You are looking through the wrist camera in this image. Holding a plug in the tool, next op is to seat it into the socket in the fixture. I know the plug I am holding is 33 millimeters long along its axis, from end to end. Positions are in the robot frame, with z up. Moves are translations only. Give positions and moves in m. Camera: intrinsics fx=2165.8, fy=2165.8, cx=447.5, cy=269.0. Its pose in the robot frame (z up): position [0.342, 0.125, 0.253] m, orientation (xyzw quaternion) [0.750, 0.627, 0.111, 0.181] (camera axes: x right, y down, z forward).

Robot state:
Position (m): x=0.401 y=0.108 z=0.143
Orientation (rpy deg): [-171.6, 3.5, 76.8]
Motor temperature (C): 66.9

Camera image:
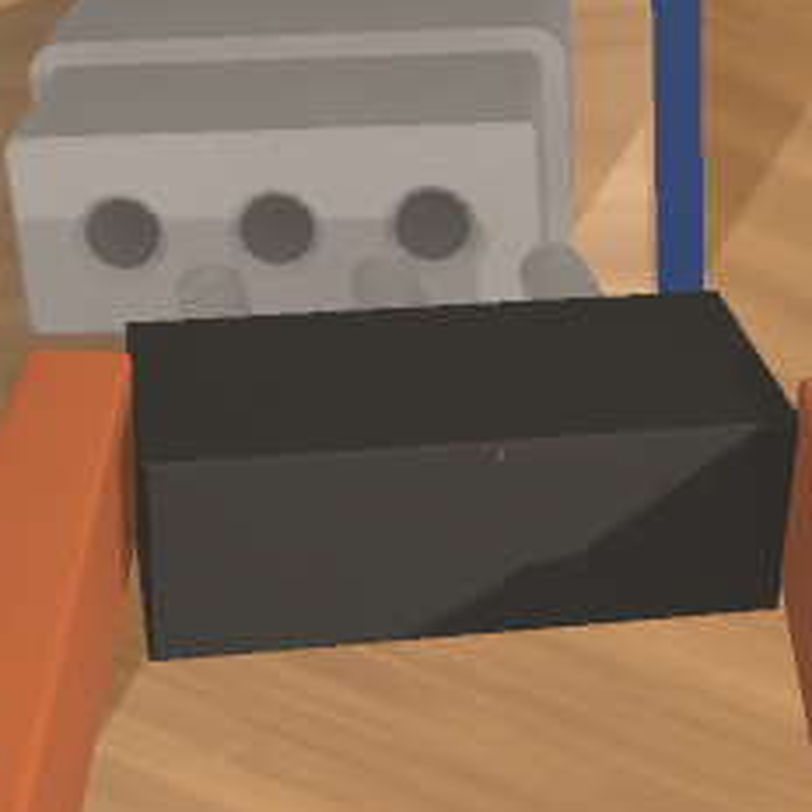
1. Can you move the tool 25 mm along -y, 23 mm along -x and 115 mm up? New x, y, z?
x=0.378 y=0.083 z=0.258
